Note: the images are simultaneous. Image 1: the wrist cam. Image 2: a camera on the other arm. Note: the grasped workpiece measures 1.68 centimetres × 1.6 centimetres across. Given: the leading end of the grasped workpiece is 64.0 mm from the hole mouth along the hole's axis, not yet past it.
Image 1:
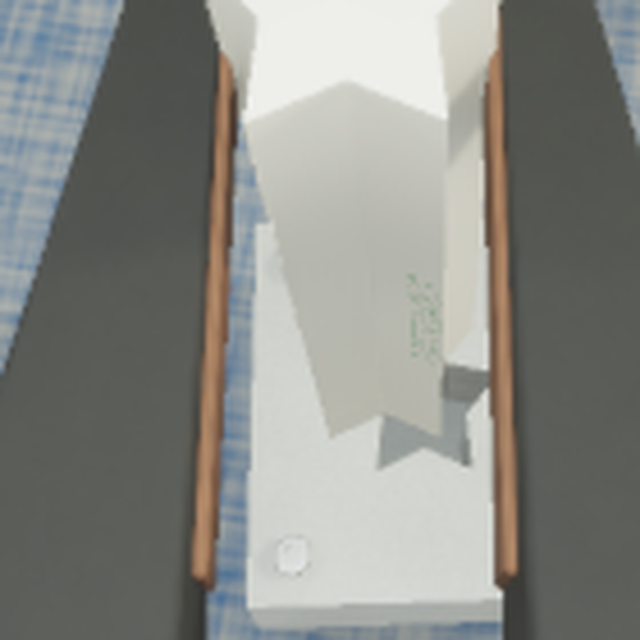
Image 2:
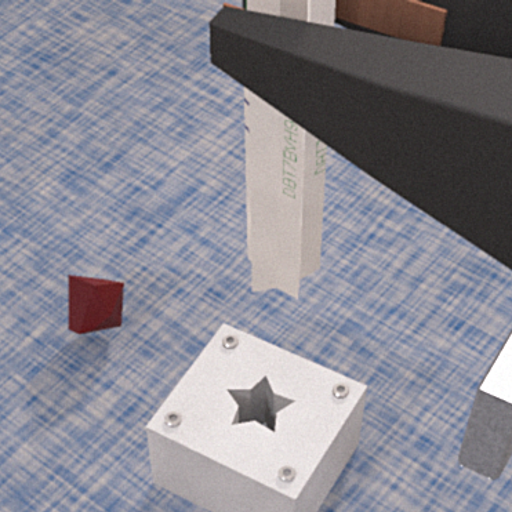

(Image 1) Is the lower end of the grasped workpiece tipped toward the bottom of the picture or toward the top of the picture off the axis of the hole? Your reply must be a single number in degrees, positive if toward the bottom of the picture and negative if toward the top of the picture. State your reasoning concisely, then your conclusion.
Lower end at [385, 359]
50 mm back along its center line: [370, 207]
If it were straight, that would be at [388, 207]
The difference has a component of 0.0 px toward the top of the picture
At about 13.81 px/mm, that's 0.0 / 13.81 = 0.0 mm
Its rear end leans asin(0.0 / 50) = 0° that way
Answer: 0
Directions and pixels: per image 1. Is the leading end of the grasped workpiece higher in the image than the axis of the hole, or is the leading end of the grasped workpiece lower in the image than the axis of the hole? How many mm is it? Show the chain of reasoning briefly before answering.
Lower end at [385, 359], hole at [423, 401]
Gap along the axis ≈ 64.0 mm
Pushed straight in, it lands at [383, 470]
Its miss has a component of 69.4 px toward the bottom of the picture
Scale that way ≈ 8.31 px/mm
Offset = 69.4 / 8.31 = 8.4 mm
Answer: lower, 8.4 mm
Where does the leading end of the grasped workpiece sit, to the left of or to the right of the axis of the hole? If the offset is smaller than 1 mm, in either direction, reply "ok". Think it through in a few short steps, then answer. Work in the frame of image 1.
Lower end at [385, 359], hole at [423, 401]
Gap along the axis ≈ 64.0 mm
Pushed straight in, it lands at [383, 470]
Its miss has a component of 38.8 px to the left
Scale that way ≈ 7.83 px/mm
Offset = 38.8 / 7.83 = 5.0 mm
Answer: left
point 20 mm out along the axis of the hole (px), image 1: [427, 367]
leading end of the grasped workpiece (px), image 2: [281, 271]
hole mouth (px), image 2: [258, 404]
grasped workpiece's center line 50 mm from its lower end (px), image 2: [283, 99]
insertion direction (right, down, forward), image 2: [0.04, 0.58, 0.81]
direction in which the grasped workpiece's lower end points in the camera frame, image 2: [0.05, 0.57, 0.82]
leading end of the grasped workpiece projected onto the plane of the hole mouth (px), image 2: [275, 429]
